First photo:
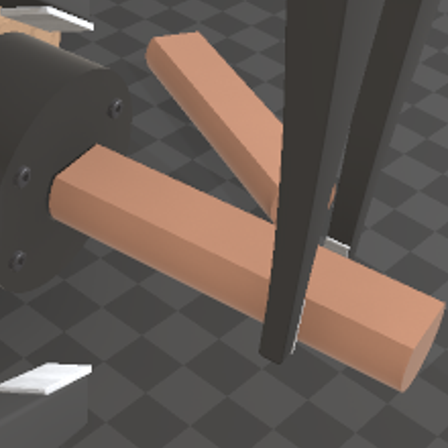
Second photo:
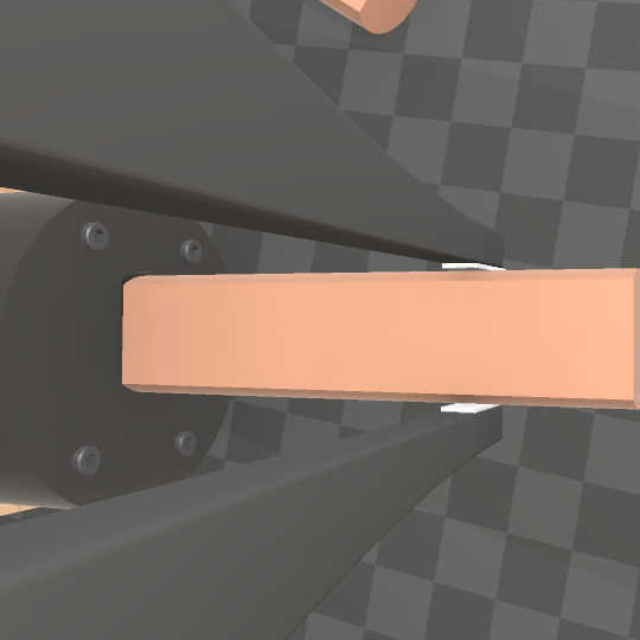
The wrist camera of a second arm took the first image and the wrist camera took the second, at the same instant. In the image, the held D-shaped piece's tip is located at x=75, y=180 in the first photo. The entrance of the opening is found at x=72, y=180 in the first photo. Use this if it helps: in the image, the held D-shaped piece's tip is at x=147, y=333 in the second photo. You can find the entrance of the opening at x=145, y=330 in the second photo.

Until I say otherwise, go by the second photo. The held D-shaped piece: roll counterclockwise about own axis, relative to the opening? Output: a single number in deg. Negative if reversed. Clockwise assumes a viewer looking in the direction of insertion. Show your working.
Across its leading end, its midline runs from x=146, y=391 to x=148, y=276
Matched to the opening, that would run from x=145, y=391 to x=149, y=276
So it's rolled about 1° counterclockwise
Answer: +1

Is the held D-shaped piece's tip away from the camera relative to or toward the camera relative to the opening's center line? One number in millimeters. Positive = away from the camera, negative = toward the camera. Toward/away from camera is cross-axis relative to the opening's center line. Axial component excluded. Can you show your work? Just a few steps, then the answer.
The second photo: leading end at x=147, y=333, opening at x=145, y=330
The first photo: leading end at x=75, y=180, opening at x=72, y=180
Let g be the gap along the axis, d the offset away from the second photo's camera, and s the offset downward in the second photo
s ≈ 0.7 mm
In the second photo it looks 0.3 mm out along the axis: 0.75 g + 0.66 d = 0.3
In the first photo it looks -0.4 mm across the axis (down is positive): 0.75 d + 0.66 s = -0.4
Solving: g = 1.4 mm, d = -1.1 mm
Answer: -1.1

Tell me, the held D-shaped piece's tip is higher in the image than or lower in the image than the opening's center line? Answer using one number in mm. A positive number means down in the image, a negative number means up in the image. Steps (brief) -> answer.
Leading end at x=147, y=333, opening at x=145, y=330
Gap along the axis ≈ 1.4 mm
Pushed straight in, it lands at x=141, y=333
Its miss has a component of 3.5 px down in the image
Scale that way ≈ 4.87 px/mm
Offset = 3.5 / 4.87 = 0.7 mm
Answer: +0.7

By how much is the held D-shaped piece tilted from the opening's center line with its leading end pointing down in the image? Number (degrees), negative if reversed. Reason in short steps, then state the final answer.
Leading end at x=147, y=333
50 mm back along its center line: x=368, y=335
If it were straight, that would be at x=368, y=335
The difference has a component of 0.0 px up in the image
At about 5.36 px/mm, that's 0.0 / 5.36 = 0.0 mm
Its tail end leans asin(0.0 / 50) = 0° that way
Answer: 0

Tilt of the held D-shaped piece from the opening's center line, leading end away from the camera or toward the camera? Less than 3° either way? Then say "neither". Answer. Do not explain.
neither
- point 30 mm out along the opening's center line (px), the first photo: x=165, y=225
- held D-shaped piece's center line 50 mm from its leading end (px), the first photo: x=236, y=257
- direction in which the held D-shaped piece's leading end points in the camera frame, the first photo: [-0.82, -0.38, 0.42]
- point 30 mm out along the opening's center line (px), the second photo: x=272, y=331
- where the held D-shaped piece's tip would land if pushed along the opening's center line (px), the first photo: x=71, y=178
